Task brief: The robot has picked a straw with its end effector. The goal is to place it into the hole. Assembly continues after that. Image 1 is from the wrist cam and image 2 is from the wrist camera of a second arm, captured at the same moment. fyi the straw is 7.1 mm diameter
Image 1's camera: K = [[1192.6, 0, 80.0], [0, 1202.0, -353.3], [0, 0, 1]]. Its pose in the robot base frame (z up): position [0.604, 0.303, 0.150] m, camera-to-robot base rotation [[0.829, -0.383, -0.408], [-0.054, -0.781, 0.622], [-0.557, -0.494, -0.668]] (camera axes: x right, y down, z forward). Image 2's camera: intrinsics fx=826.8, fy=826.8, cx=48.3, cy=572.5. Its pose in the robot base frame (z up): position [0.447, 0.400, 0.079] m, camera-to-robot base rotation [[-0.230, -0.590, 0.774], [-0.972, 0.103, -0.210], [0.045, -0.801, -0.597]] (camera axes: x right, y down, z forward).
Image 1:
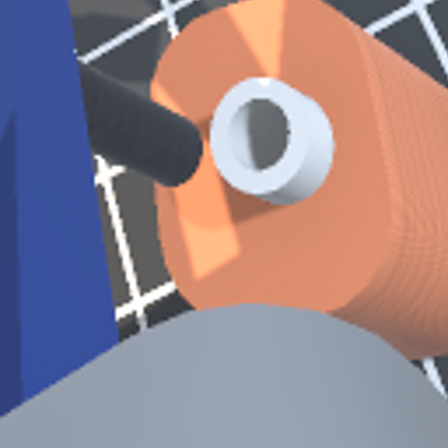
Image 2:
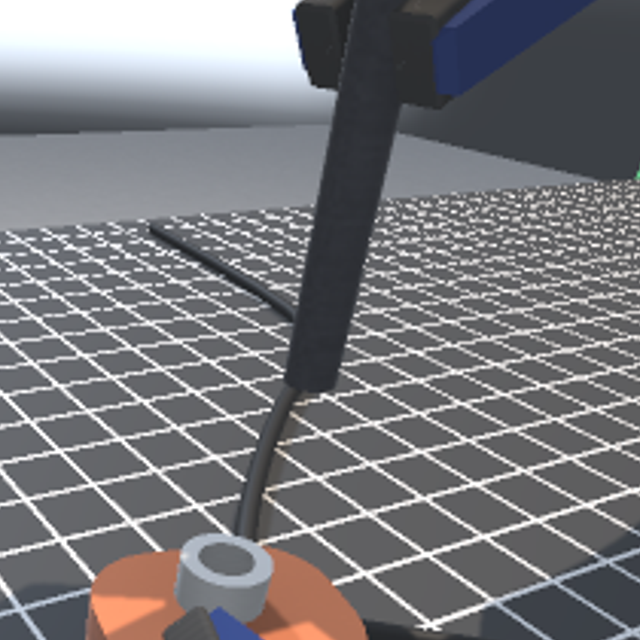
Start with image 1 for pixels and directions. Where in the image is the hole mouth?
(258, 133)
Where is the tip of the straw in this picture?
(173, 151)
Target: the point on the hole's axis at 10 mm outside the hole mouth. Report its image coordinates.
(220, 115)
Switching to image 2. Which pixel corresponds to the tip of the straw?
(309, 381)
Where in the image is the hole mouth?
(226, 559)
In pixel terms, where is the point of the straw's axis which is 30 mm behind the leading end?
(362, 133)
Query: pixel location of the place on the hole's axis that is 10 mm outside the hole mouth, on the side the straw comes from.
(239, 502)
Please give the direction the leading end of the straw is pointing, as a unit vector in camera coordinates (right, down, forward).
[-0.01, 0.79, 0.61]
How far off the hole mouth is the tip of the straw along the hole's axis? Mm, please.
26.9 mm
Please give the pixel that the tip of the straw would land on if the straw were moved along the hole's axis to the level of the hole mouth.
(269, 544)
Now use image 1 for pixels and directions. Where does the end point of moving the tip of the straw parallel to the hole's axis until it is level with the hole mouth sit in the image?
(286, 199)
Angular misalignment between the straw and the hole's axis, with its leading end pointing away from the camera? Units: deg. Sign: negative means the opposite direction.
-1
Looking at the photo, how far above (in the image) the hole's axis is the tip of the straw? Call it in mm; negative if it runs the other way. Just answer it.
-5.6
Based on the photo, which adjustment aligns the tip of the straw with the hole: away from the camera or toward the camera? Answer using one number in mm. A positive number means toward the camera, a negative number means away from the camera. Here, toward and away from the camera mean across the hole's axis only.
-6.3
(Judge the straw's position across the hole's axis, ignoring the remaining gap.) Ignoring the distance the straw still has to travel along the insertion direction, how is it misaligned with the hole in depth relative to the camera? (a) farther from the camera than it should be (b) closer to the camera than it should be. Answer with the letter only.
b
